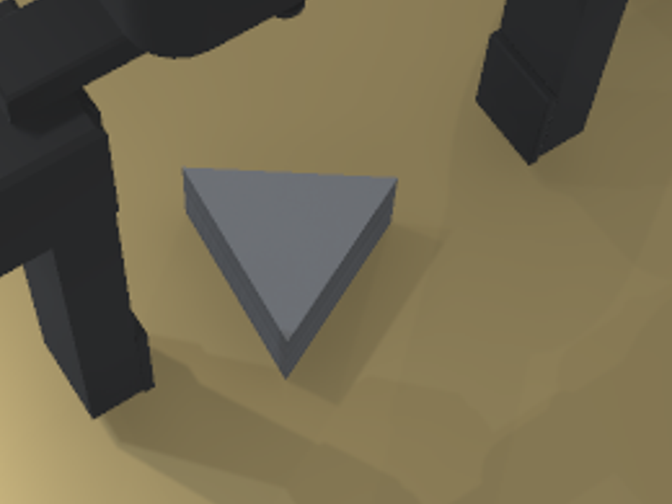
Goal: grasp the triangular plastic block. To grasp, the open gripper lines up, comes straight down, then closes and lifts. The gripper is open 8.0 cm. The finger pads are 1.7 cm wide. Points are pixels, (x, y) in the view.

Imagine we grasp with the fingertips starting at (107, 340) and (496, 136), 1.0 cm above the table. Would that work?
Yes.
